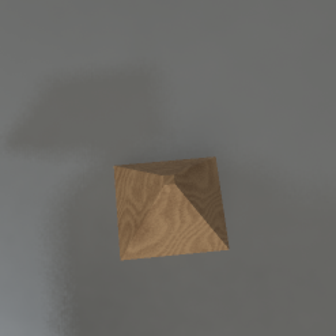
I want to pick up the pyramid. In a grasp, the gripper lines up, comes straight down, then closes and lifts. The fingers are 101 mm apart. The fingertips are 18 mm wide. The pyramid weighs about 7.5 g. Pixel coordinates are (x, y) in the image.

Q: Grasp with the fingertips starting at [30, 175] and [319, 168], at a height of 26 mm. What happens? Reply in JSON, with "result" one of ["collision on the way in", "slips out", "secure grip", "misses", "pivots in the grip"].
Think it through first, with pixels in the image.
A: Way in: clear.
Between the pads: nothing. They close 5 mm short of it.
Answer: {"result": "misses"}
